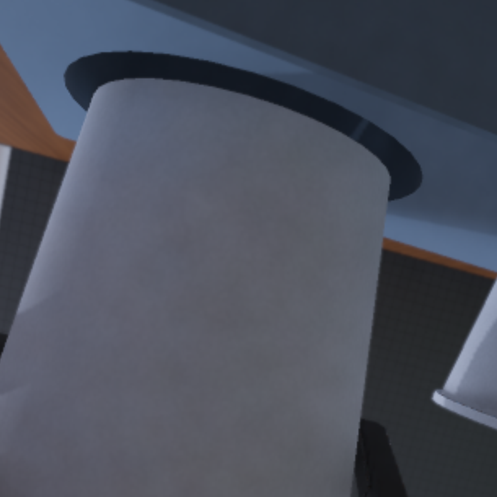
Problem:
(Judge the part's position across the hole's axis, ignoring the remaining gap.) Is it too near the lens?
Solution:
No
